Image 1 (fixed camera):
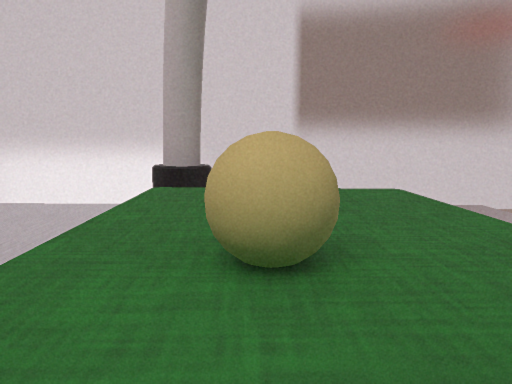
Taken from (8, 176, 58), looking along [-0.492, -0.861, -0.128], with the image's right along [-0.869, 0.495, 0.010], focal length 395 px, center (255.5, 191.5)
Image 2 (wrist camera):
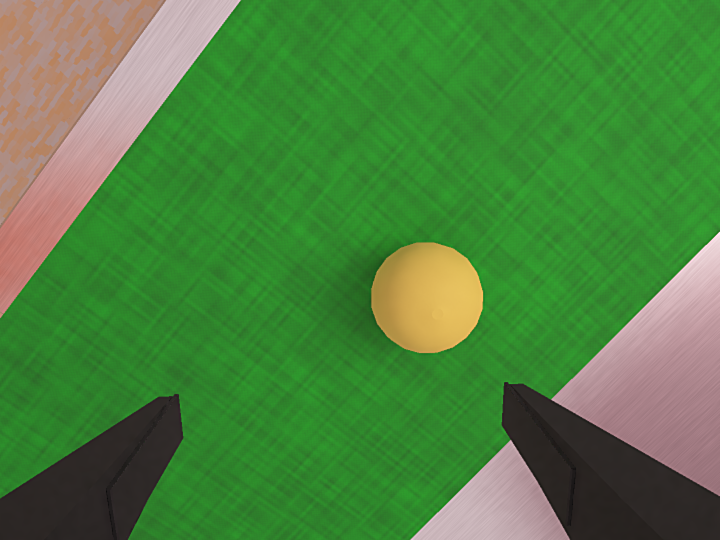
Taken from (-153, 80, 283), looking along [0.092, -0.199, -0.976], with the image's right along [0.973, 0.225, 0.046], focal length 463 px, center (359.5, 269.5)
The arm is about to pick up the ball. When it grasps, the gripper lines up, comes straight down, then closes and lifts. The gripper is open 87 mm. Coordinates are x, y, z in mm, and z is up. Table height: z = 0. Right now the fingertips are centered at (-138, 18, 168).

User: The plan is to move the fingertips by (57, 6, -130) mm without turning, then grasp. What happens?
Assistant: It's held firmly, and lifts cleanly.
